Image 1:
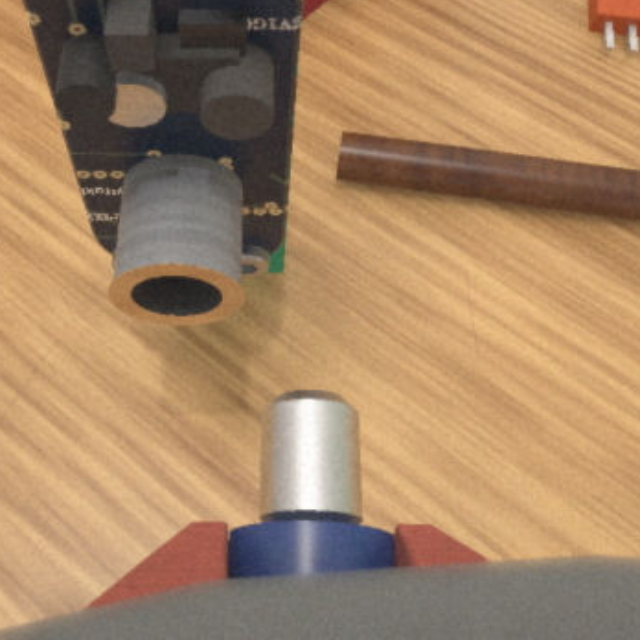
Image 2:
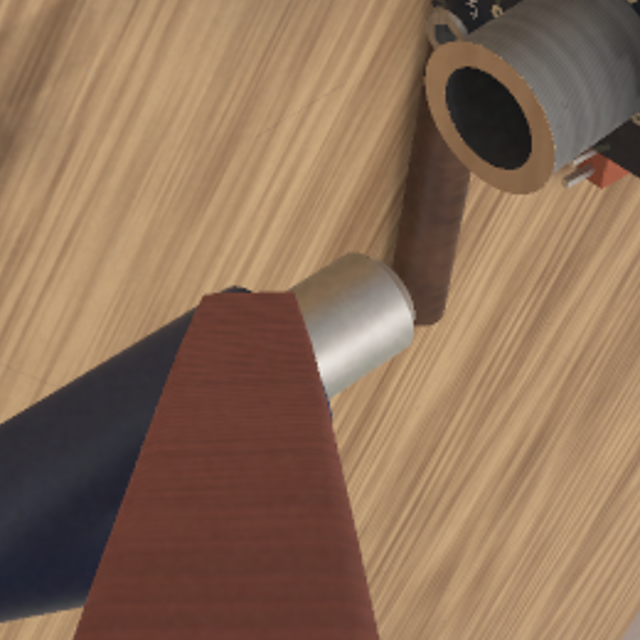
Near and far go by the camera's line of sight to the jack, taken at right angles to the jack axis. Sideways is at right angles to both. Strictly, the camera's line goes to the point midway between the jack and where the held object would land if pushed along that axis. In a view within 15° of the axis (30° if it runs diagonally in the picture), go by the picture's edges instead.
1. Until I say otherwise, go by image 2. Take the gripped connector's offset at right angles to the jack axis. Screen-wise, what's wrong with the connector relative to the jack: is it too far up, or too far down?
It's too far down on the screen.

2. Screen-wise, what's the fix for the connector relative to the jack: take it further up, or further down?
Take it further up on the screen.

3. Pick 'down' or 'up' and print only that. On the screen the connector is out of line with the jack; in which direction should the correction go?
up

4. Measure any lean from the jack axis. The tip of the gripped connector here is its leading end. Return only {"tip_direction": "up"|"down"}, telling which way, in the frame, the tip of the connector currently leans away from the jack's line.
{"tip_direction": "down"}

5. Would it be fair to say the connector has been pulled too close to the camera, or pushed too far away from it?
pushed

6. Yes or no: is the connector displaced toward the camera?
No
